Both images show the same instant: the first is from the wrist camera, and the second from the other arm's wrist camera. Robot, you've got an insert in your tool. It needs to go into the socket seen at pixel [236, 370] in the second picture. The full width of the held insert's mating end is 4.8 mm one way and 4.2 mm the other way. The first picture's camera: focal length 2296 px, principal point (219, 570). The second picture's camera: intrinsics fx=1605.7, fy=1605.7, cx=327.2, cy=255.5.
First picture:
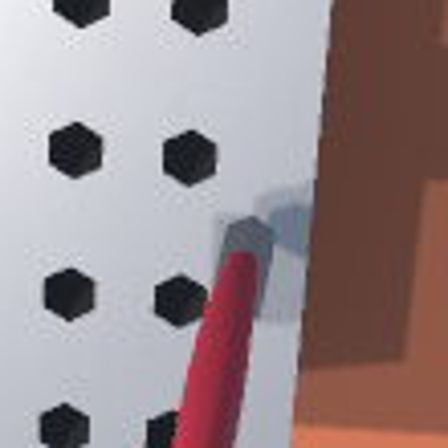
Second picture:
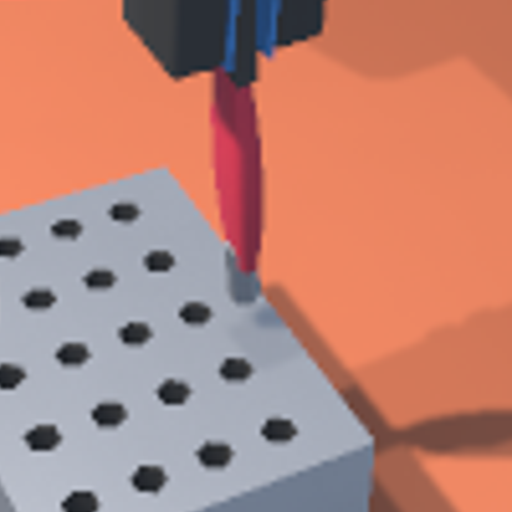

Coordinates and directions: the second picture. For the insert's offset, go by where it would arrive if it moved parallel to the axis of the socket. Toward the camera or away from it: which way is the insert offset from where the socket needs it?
Away
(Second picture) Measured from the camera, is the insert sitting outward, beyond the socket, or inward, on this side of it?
Outward
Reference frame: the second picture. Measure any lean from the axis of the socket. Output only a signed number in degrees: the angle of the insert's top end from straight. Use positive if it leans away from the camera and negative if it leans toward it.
-9
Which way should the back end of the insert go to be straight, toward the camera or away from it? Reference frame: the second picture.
Away from the camera, by 9°.
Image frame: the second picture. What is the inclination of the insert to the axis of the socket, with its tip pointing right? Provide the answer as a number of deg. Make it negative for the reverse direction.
3
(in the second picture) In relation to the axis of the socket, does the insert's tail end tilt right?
no
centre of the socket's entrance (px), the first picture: (180, 301)
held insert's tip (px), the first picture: (250, 238)
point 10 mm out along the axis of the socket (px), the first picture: (178, 345)
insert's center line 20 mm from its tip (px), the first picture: (224, 352)
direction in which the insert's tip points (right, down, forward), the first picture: [0.11, -0.57, 0.81]
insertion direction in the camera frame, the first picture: [0.00, -0.48, 0.87]
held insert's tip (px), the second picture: (244, 294)
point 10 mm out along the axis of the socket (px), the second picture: (236, 320)
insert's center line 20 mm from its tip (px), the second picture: (239, 203)
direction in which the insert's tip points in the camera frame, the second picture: [-0.01, 0.65, 0.76]
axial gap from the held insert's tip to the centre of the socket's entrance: 6 mm
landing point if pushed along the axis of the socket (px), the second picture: (243, 322)
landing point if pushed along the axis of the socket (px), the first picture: (249, 215)
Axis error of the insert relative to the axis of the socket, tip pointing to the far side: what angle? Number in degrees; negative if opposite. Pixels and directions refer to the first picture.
-6
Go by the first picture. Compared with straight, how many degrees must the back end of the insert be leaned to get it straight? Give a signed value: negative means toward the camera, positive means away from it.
-6°
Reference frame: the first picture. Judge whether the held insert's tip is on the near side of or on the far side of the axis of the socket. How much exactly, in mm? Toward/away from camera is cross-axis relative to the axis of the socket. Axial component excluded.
8 mm to the near side
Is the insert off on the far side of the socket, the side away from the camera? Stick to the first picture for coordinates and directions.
No
